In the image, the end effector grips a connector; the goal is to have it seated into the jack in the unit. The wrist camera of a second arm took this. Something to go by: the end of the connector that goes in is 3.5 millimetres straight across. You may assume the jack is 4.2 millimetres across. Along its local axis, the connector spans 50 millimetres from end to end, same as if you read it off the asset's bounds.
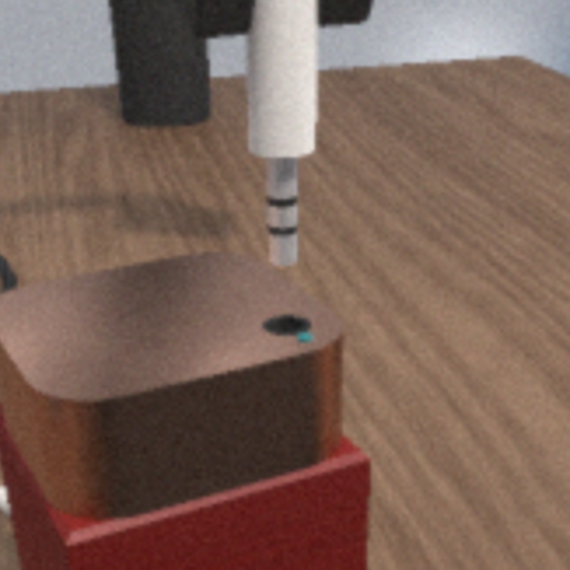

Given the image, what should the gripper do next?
It's lined up and straight, so slide it straight in.
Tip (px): [283, 264]
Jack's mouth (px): [287, 325]
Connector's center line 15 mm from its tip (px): [282, 140]
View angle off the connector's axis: 69 deg
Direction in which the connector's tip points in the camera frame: [0.02, 0.82, 0.57]
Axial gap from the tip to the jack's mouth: 8.2 mm
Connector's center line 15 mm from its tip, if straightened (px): [281, 139]
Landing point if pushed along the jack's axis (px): [284, 326]
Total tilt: 1 deg
